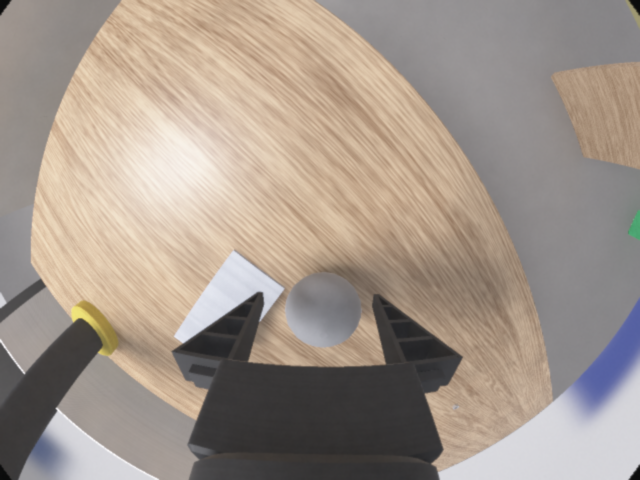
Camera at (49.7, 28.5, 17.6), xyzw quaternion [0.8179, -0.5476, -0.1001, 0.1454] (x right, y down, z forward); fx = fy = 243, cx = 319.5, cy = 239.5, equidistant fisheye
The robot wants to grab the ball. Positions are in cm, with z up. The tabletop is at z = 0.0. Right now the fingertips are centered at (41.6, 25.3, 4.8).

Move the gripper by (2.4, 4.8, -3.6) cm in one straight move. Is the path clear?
Yes.
